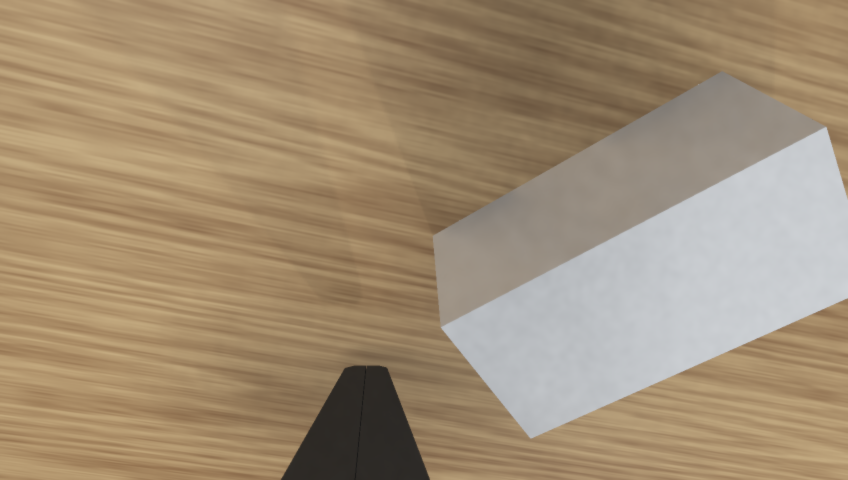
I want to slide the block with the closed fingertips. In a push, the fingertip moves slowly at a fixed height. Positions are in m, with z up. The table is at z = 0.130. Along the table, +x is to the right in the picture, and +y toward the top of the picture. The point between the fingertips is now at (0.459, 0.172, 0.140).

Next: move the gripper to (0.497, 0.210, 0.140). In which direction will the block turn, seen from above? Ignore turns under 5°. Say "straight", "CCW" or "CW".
CW
